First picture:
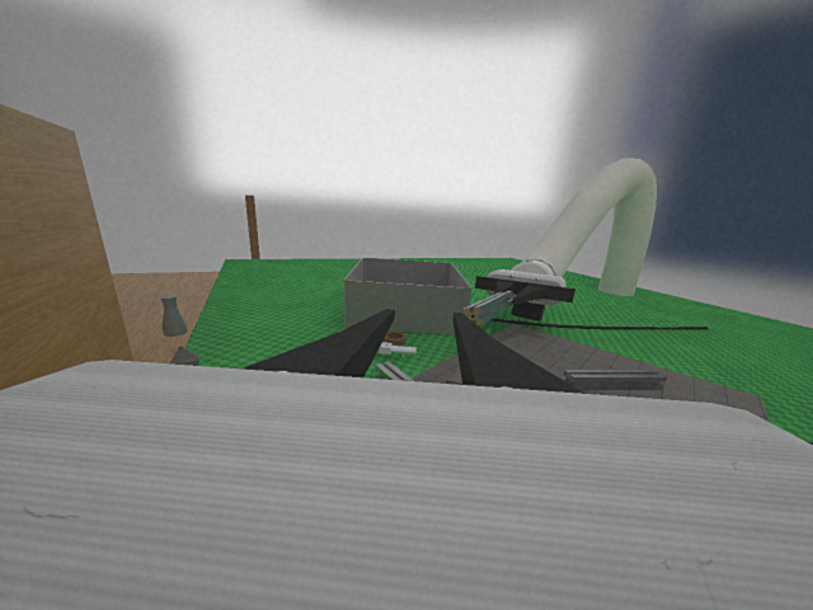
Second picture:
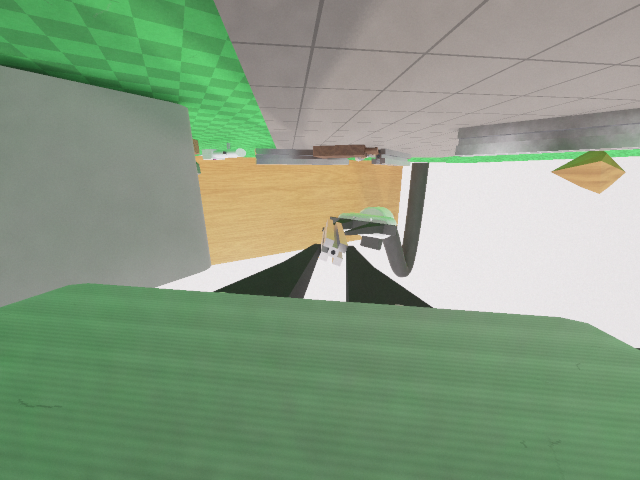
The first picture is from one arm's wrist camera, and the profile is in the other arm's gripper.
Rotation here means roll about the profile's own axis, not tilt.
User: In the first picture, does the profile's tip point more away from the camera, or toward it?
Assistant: toward

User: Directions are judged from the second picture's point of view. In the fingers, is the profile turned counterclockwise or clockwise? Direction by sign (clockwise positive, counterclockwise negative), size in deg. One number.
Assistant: 18

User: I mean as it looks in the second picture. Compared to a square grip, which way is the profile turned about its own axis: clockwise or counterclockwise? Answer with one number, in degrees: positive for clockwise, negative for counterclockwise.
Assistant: 18

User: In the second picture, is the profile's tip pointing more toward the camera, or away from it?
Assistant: away
